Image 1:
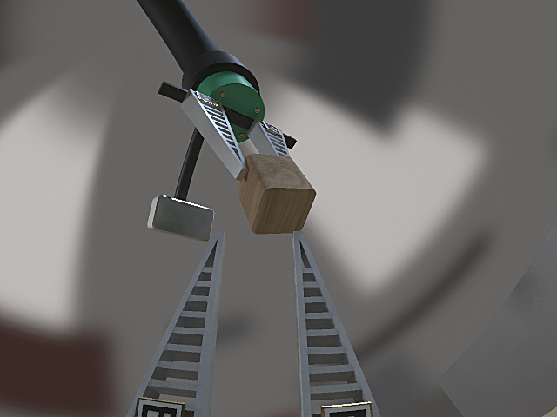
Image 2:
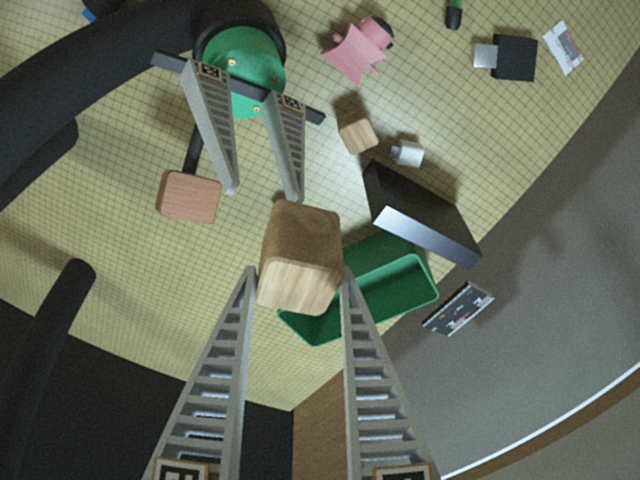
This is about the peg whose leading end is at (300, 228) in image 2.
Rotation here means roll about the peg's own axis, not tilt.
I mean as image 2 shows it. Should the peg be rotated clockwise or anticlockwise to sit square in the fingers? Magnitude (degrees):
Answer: Anticlockwise, 18 degrees
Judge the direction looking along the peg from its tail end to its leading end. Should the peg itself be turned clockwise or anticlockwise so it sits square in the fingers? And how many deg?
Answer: Anticlockwise, 18 degrees
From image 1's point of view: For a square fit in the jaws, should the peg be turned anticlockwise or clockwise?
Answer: Clockwise
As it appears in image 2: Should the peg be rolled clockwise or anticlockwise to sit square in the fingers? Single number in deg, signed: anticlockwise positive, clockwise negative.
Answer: +18
